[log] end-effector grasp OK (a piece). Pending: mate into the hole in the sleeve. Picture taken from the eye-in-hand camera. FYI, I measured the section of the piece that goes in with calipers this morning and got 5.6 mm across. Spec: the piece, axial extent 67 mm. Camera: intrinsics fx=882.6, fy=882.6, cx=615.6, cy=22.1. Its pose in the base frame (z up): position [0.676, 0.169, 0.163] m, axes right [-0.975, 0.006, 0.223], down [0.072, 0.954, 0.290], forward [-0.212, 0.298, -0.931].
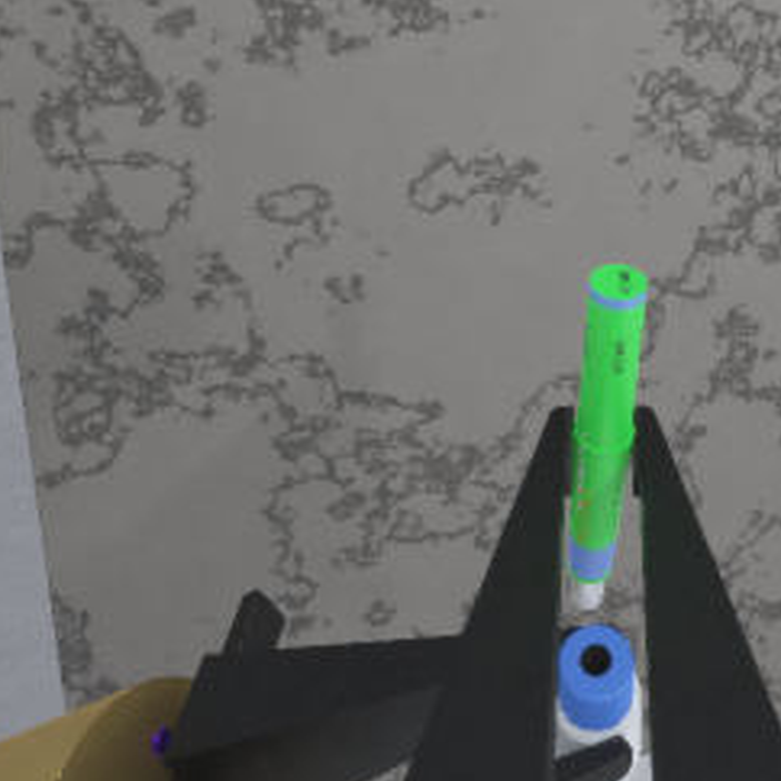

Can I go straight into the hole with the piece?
No. Swing the piece's tail end 5° left, pivoting on its tip. Shift the piece 1.6 mm right and 4.0 mm away from the camera. Then push it straight in.

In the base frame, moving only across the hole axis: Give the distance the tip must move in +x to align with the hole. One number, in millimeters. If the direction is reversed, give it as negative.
-2.4

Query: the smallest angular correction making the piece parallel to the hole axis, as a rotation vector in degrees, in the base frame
[1, 0, 5]

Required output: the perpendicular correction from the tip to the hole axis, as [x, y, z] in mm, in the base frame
[-2.4, -0.2, -3.6]

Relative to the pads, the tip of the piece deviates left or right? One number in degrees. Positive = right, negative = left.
-5

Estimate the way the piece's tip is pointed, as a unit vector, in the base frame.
[0.08, 1.00, -0.06]

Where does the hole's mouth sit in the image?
(596, 660)

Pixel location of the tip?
(586, 595)

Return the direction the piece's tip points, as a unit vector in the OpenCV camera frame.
[-0.08, 0.94, 0.33]

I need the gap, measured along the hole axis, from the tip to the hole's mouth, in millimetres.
22.5

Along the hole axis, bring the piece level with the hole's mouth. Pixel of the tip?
(587, 681)
